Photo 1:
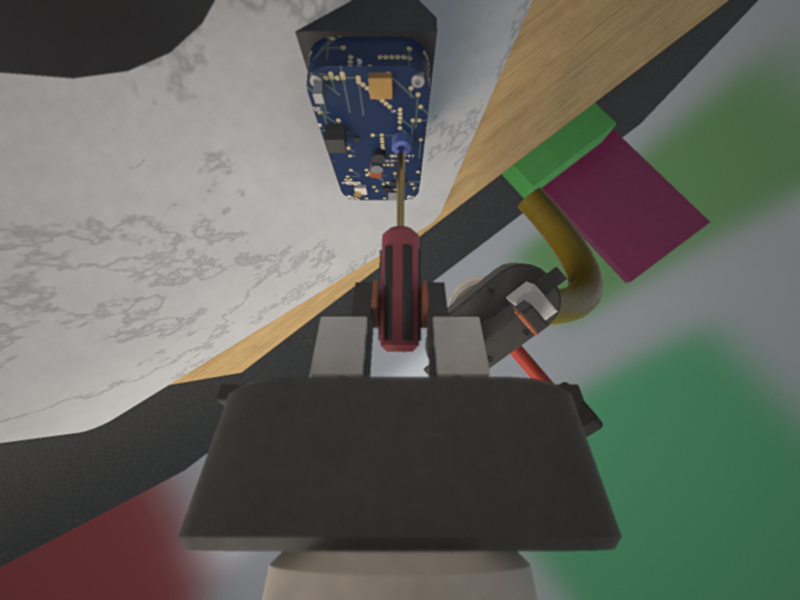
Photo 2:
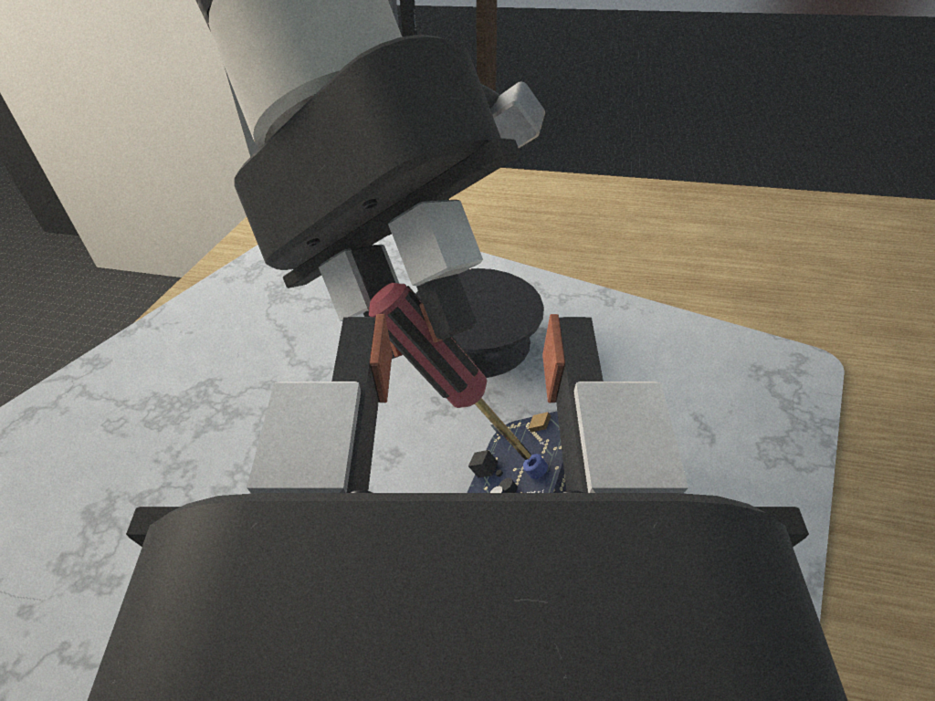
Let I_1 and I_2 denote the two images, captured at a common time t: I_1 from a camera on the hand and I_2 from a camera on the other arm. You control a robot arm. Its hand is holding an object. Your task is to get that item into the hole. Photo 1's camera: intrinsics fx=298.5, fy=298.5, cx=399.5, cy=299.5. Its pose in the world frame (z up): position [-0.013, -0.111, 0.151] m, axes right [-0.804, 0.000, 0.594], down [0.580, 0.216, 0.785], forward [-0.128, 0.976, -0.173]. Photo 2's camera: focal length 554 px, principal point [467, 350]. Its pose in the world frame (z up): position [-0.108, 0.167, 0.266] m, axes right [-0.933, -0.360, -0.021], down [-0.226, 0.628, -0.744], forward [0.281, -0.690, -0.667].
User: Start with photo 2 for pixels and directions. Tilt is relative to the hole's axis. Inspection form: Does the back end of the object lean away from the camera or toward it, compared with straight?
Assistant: The back end leans 2° toward the camera.
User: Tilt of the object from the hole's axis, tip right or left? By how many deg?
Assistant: 3° right
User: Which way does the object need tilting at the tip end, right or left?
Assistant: Left
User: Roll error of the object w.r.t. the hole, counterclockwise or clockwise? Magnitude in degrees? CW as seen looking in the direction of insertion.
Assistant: Can't tell exactly from this view: probably between 25° clockwise and 10° counterclockwise. I'd look again from closer, or from another side.
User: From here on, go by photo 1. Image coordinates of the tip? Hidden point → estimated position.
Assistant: [400, 153]
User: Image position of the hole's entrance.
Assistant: [401, 149]
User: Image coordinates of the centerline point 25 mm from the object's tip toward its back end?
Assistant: [400, 200]
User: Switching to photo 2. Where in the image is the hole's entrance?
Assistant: [531, 461]
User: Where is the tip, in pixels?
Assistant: [528, 456]
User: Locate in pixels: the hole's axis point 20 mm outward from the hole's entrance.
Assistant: [507, 431]
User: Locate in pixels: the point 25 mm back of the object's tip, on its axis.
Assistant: [495, 420]
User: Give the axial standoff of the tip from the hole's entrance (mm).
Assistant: 2.8
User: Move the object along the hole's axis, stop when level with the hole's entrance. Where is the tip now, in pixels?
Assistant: [531, 461]
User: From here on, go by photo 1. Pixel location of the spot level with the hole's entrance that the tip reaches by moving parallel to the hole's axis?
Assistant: [400, 148]
